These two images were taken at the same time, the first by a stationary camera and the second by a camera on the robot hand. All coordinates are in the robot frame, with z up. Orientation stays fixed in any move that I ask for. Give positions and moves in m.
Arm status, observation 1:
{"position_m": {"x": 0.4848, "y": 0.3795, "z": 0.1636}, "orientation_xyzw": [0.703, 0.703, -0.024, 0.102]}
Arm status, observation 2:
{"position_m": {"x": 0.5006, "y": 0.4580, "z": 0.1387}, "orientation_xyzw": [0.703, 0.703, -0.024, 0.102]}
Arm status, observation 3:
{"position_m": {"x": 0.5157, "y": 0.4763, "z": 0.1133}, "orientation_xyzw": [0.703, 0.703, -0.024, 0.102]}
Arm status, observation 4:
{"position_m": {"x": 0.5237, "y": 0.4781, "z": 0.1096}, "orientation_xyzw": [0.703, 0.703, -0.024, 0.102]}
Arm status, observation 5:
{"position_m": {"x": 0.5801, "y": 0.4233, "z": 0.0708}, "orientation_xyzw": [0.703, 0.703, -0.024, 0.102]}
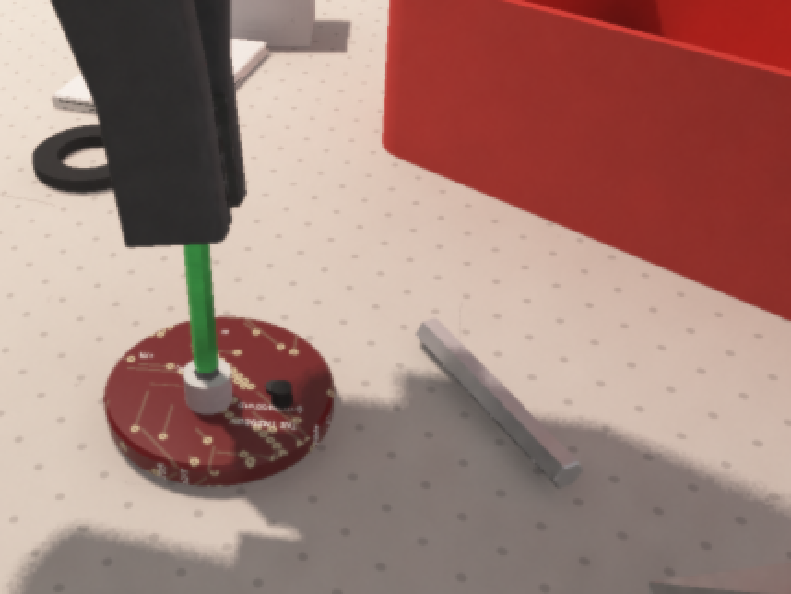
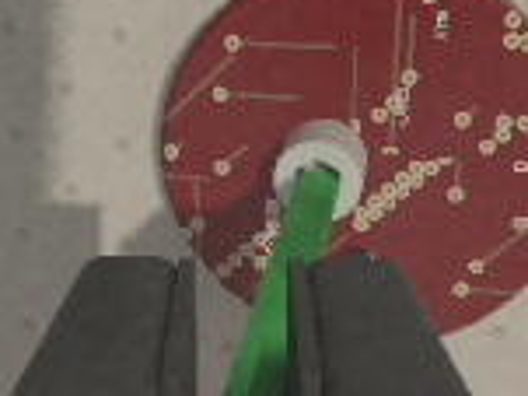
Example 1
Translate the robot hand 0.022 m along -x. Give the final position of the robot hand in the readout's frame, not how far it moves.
{"x": 0.5581, "y": 0.4233, "z": 0.0708}
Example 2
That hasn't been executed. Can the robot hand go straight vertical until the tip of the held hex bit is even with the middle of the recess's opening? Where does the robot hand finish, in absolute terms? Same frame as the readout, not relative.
{"x": 0.5801, "y": 0.4233, "z": 0.0694}
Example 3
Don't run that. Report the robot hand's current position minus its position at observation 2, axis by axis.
{"x": 0.0795, "y": -0.0347, "z": -0.0679}
